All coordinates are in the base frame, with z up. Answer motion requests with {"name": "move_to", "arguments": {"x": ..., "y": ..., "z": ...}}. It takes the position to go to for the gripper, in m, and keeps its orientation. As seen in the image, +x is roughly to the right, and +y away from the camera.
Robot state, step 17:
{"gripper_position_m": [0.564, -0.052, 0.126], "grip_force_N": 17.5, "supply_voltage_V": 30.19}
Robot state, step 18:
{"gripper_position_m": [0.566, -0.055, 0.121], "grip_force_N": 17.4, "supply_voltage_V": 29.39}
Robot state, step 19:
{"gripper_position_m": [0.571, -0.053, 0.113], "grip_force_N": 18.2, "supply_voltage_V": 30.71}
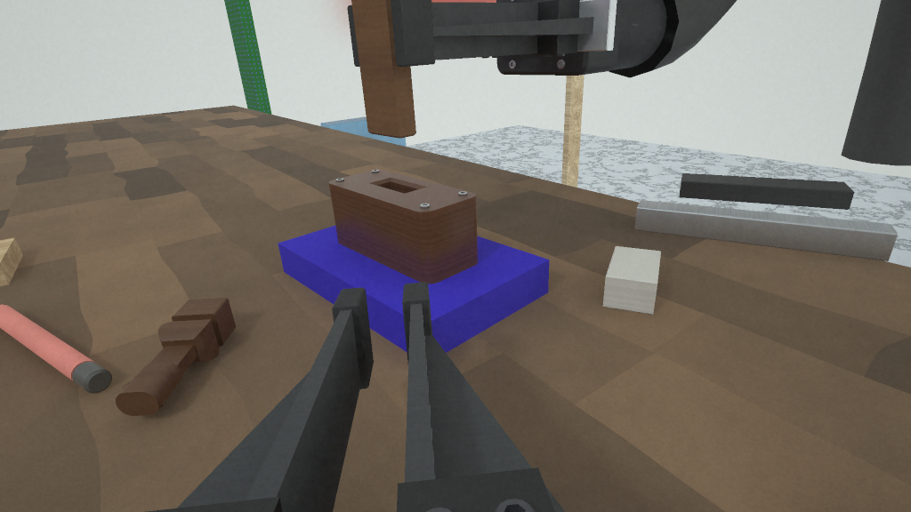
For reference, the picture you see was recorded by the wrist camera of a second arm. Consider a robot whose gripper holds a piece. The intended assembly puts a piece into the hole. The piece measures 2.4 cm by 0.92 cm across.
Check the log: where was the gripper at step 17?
[0.564, -0.052, 0.126]
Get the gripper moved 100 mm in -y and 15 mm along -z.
{"name": "move_to", "arguments": {"x": 0.571, "y": -0.153, "z": 0.098}}
